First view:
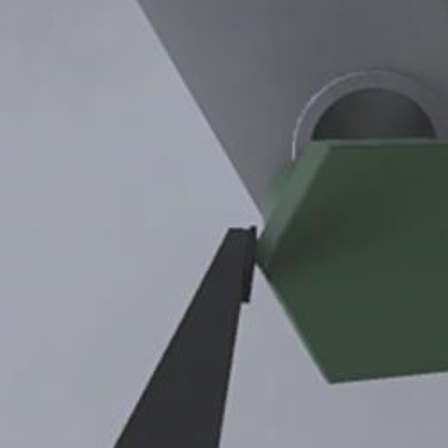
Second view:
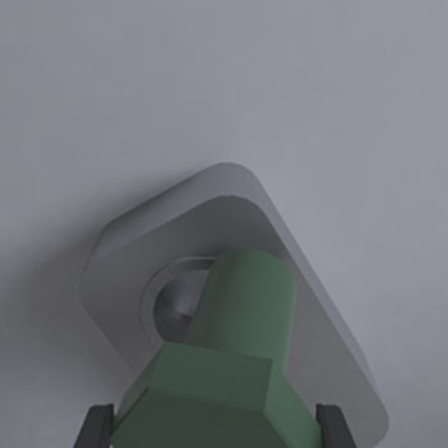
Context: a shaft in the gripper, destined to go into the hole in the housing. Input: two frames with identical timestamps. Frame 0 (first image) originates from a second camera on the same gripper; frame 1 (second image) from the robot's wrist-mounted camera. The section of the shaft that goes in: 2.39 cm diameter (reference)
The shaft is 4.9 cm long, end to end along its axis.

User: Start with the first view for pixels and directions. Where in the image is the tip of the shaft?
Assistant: (314, 208)
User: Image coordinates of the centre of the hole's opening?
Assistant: (373, 151)
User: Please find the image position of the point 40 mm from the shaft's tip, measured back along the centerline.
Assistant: (373, 248)
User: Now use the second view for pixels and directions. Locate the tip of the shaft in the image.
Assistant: (252, 283)
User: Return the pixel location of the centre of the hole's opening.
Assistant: (204, 315)
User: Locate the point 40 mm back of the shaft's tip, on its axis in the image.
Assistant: (219, 418)
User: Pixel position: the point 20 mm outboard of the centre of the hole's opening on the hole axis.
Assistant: (202, 364)
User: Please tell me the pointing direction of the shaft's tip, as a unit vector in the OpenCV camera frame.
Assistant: [0.23, -0.46, 0.86]
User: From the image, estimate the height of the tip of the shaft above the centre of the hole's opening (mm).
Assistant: 3.6 mm
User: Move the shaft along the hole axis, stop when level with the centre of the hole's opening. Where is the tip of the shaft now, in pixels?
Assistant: (251, 276)
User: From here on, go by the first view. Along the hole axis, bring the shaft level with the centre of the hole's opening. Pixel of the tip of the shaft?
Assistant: (314, 202)
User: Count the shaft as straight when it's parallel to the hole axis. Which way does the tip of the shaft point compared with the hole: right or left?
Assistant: Left
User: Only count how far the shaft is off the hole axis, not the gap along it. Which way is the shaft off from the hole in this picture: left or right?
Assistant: left
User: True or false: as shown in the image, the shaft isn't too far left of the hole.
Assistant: False
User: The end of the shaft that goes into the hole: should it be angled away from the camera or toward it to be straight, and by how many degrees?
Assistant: Toward the camera, 8°
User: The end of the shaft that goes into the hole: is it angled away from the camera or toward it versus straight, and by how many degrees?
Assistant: Away from the camera, 8°
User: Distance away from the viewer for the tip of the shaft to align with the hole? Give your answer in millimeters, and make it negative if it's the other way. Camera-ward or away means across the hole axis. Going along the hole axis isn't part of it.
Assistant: -9.2
